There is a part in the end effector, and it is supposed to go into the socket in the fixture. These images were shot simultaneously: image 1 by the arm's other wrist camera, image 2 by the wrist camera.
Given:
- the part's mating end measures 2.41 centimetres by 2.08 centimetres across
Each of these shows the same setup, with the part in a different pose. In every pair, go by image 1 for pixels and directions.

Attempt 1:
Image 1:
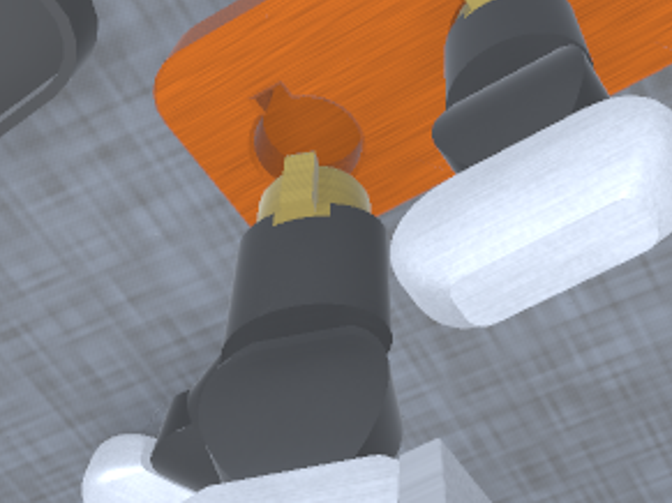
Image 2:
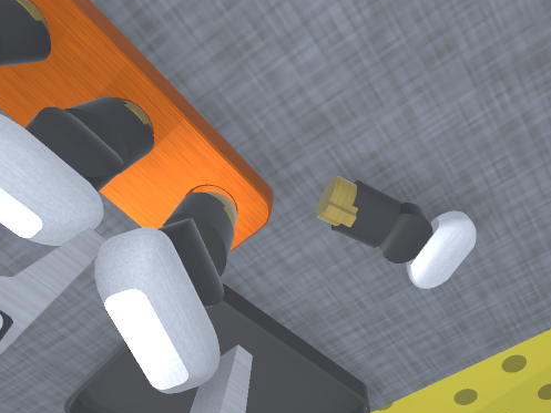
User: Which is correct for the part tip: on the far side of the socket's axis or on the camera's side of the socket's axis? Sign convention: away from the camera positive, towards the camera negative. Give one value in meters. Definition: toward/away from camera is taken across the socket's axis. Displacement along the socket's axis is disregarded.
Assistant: 0.0038
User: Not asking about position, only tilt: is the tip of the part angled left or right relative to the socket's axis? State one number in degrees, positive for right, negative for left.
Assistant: -7
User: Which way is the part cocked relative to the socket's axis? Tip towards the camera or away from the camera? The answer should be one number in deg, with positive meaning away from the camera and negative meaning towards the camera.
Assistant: -6
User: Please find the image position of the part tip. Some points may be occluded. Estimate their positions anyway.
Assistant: (315, 206)
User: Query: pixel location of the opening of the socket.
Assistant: (307, 147)

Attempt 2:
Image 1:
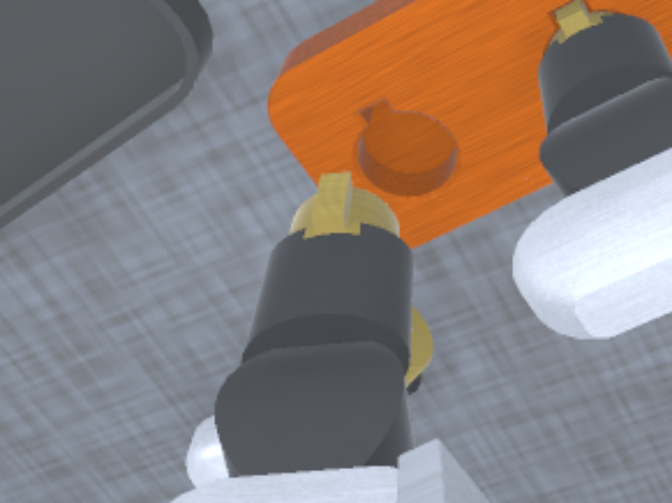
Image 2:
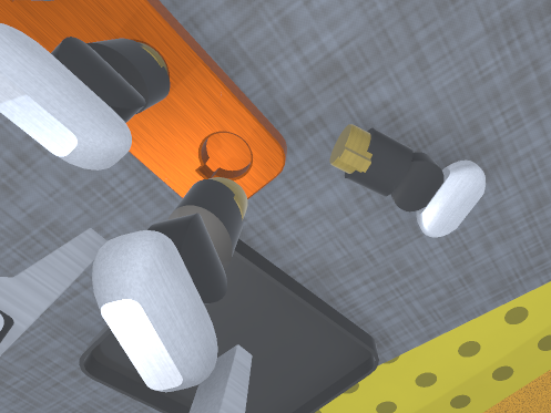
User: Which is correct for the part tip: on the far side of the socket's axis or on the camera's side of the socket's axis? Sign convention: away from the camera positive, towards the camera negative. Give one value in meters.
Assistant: 0.0024
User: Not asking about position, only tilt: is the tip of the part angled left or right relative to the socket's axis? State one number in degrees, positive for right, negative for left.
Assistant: -2
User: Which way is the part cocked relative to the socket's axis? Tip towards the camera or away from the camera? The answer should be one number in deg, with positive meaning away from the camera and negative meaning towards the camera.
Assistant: 0
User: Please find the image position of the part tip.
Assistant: (346, 229)
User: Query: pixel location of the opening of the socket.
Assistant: (406, 158)

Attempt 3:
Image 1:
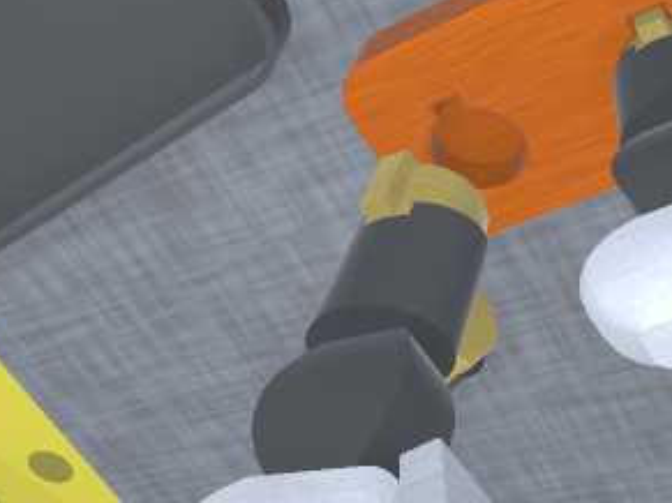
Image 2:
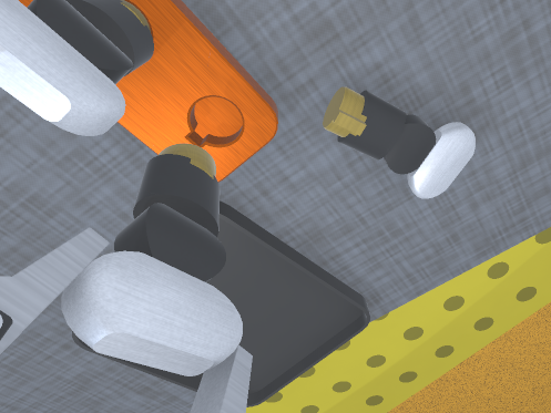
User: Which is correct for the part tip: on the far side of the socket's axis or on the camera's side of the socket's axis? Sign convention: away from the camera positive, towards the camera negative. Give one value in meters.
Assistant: -0.0075
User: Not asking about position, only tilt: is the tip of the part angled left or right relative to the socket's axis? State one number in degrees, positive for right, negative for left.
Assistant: 8
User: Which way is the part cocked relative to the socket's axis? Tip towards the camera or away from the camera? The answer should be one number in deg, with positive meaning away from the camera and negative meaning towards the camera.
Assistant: -6
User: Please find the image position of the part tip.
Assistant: (434, 204)
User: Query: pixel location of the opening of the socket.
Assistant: (477, 152)

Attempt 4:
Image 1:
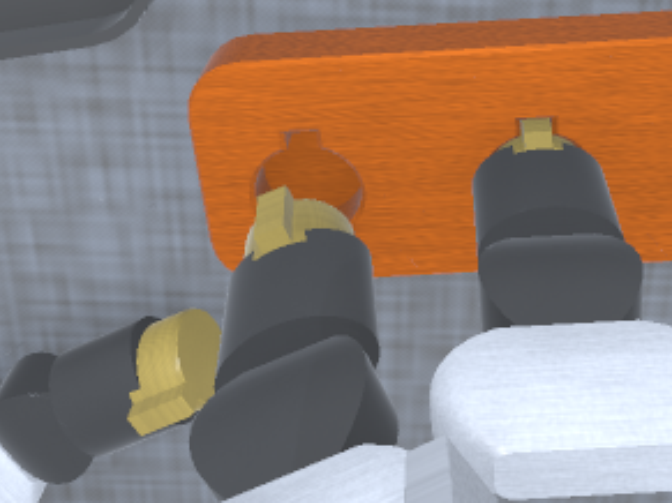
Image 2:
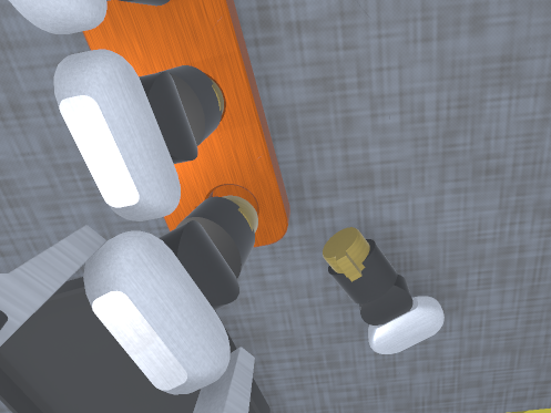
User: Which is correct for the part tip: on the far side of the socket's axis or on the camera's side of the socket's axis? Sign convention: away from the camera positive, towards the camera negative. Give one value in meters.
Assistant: 0.0030
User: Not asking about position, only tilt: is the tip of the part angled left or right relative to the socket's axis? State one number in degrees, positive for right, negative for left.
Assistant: -8
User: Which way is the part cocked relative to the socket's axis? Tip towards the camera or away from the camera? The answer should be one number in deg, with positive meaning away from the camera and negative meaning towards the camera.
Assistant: 2
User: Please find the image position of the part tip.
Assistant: (301, 242)
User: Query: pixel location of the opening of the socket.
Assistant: (307, 195)

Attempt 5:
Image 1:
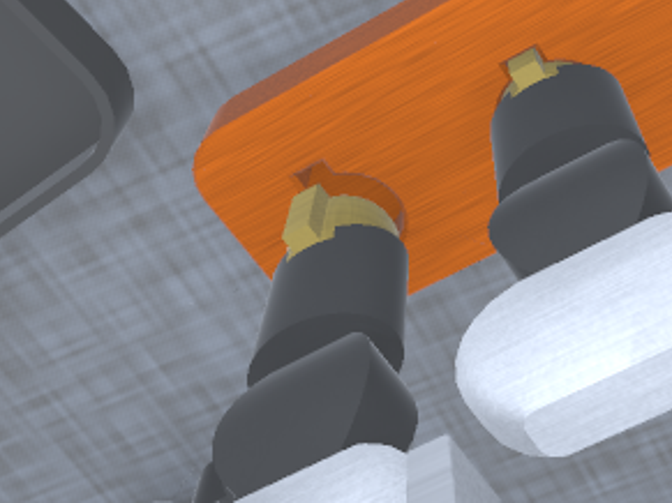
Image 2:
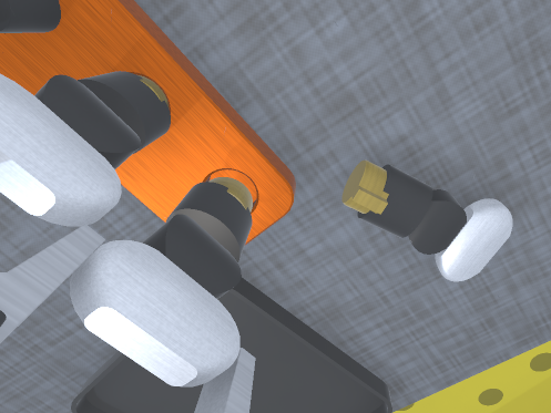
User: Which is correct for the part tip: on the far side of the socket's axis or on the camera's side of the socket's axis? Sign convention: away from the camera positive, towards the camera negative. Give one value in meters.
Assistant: 0.0000
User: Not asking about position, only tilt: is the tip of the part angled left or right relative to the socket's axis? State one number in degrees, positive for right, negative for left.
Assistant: 0
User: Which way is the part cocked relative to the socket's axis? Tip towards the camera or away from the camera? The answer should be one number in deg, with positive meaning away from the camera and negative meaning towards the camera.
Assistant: 0
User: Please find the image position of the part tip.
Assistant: (346, 238)
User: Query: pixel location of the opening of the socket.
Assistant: (348, 223)

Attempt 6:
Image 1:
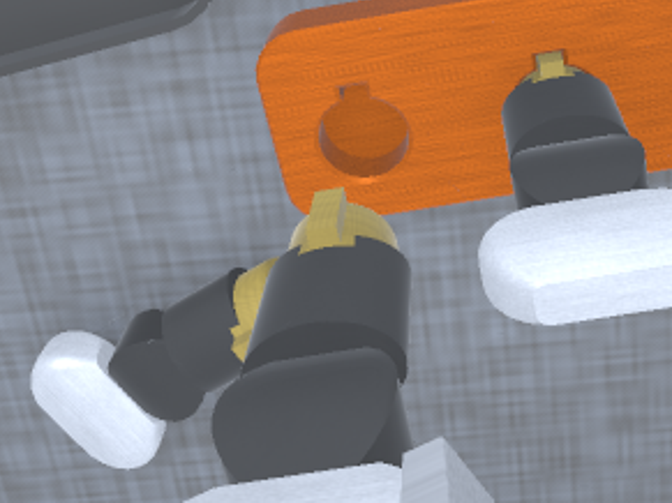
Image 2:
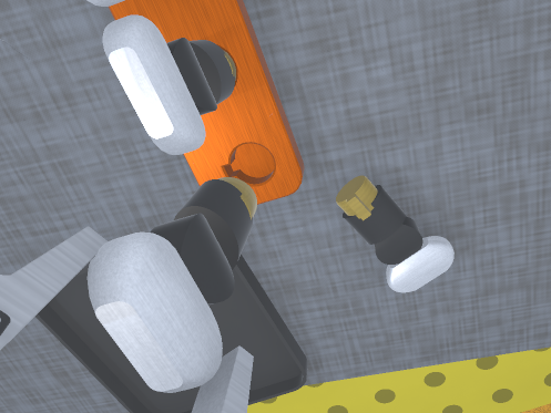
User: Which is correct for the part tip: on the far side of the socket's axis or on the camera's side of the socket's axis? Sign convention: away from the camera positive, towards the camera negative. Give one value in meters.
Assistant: 0.0002
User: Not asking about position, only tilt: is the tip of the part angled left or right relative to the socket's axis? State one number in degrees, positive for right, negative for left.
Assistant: 0
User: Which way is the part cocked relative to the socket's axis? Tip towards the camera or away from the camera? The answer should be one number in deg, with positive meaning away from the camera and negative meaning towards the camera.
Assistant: 0
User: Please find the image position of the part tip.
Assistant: (344, 246)
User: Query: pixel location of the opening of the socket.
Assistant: (363, 140)
